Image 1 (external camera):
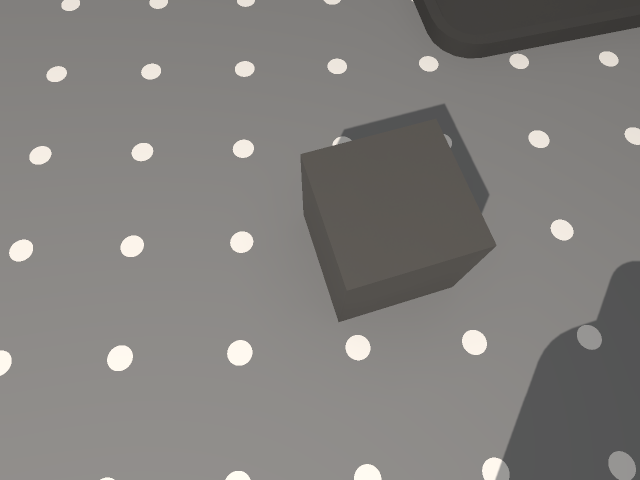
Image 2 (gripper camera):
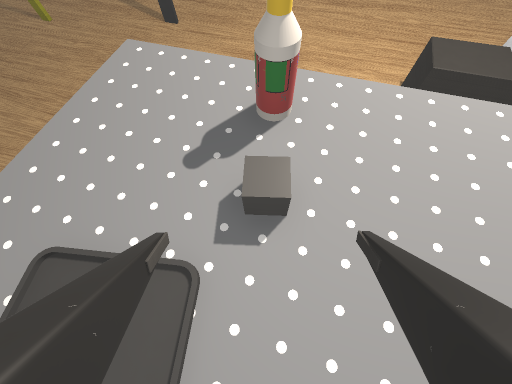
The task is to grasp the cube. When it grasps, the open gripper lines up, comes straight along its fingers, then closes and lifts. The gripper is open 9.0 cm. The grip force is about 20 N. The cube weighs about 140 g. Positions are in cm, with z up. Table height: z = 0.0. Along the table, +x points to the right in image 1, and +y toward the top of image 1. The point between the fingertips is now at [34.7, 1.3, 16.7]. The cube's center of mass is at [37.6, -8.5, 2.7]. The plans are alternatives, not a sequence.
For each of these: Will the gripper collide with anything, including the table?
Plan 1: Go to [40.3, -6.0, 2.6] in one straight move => Yes
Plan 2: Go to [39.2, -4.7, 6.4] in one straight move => No
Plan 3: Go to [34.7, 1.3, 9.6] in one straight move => No
